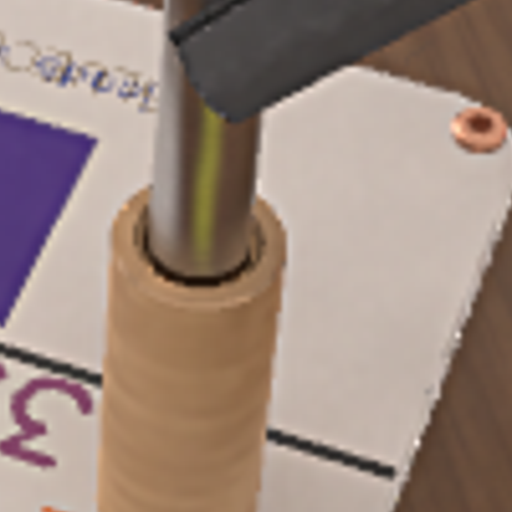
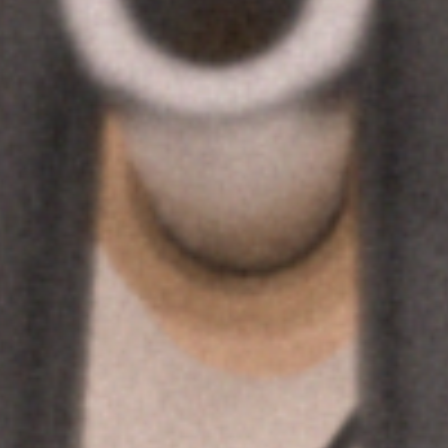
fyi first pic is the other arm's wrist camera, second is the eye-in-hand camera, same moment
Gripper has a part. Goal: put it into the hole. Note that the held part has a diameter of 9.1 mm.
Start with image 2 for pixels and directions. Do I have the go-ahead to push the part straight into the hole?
Yes. It's lined up and straight, so guide it straight in.
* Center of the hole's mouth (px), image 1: (199, 238)
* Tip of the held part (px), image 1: (199, 237)
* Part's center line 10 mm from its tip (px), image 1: (205, 161)
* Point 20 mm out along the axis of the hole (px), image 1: (212, 82)
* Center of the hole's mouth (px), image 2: (247, 172)
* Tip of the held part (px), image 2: (246, 171)
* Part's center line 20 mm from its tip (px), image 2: (236, 110)
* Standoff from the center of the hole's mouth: 0.2 mm
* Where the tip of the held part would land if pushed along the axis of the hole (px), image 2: (246, 171)
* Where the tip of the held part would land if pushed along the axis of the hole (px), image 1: (198, 239)
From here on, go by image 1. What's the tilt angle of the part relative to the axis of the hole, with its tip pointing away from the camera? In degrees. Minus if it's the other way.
0
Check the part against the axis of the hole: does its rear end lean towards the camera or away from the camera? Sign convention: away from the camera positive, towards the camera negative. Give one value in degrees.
0
